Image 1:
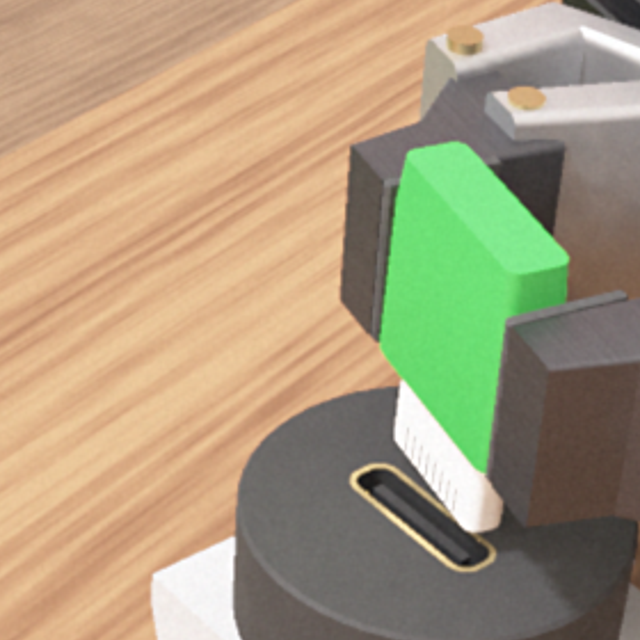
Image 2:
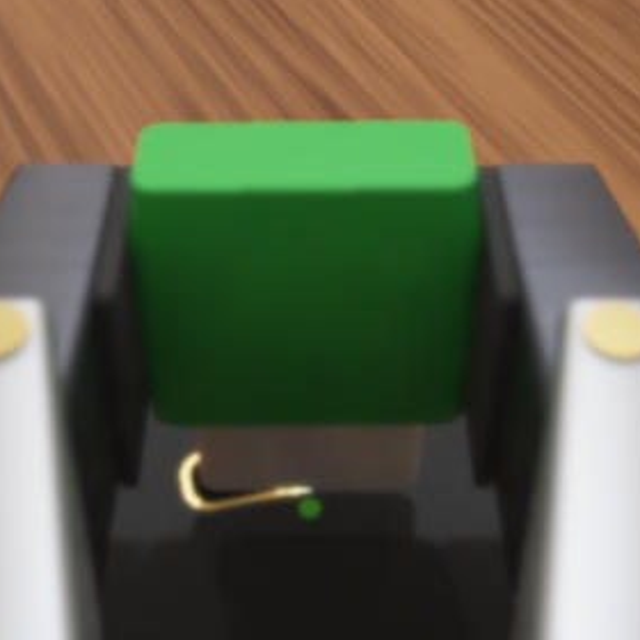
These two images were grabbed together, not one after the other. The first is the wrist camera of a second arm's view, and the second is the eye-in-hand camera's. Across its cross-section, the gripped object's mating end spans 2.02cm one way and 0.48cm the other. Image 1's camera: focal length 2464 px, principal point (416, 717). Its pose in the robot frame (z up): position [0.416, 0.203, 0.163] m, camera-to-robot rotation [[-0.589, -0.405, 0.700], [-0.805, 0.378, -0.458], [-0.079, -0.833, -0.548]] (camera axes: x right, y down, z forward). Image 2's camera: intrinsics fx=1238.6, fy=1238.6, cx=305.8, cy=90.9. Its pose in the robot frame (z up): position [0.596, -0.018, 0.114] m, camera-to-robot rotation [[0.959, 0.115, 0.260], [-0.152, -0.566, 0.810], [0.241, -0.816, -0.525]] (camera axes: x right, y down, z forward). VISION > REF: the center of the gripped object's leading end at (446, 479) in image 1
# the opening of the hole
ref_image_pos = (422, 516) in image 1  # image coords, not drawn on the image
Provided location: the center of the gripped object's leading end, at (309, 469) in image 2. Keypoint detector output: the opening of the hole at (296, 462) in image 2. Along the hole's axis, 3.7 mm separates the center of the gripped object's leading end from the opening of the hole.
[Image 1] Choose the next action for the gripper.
Roll the gripped object 13° counterclockwise, as seen from its back end. Move the gripped object 2 mm left and 3 mm closer to the camera. Then push it straight in.
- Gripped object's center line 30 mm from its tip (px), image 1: (477, 267)
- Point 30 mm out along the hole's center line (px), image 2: (293, 232)
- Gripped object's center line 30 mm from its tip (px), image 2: (305, 232)
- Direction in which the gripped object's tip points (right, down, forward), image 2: [0.01, 0.80, 0.60]
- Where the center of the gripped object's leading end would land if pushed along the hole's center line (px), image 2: (309, 493)
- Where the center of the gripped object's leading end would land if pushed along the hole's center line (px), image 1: (443, 503)
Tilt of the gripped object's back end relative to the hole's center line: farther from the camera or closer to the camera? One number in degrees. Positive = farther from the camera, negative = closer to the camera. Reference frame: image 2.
-1
